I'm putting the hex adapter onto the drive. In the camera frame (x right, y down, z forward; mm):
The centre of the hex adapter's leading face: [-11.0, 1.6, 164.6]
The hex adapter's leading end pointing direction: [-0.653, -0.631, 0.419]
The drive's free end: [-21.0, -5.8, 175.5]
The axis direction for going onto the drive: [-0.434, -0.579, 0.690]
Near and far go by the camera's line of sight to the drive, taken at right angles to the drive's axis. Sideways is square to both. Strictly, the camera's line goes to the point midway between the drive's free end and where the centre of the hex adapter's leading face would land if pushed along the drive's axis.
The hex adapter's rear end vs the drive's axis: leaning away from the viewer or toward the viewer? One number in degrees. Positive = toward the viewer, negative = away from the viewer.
-18
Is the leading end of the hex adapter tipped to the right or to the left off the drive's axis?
left
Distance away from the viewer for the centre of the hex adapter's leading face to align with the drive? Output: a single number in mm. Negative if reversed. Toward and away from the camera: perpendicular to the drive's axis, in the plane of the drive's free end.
0.1
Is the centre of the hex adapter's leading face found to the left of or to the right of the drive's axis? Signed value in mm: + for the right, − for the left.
3.7
